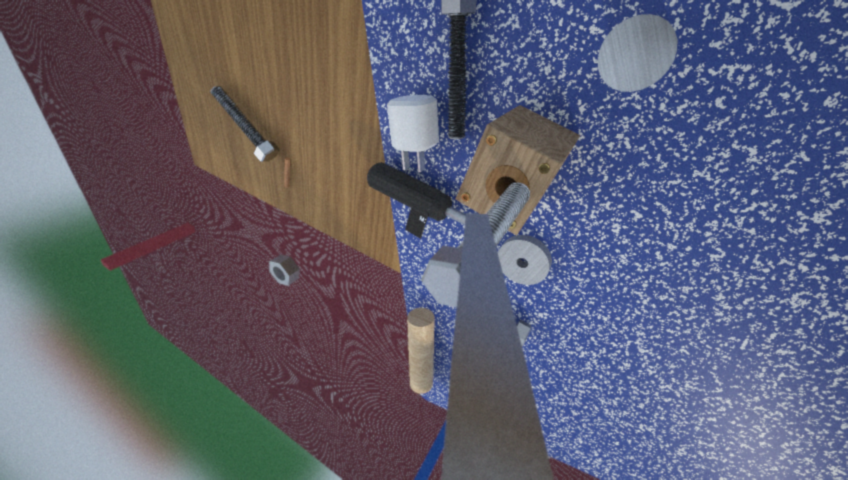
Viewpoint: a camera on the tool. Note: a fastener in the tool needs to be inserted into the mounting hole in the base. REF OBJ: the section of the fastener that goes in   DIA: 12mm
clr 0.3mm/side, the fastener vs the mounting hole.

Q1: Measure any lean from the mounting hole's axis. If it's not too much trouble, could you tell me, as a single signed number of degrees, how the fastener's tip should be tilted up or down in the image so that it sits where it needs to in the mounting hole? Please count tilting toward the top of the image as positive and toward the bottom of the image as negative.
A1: -2.2°

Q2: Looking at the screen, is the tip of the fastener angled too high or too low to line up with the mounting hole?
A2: Too high

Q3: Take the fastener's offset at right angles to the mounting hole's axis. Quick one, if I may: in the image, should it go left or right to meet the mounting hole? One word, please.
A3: left

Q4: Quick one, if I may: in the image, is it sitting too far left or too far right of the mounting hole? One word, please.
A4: right

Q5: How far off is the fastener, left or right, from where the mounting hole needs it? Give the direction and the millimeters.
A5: 7.6 mm right
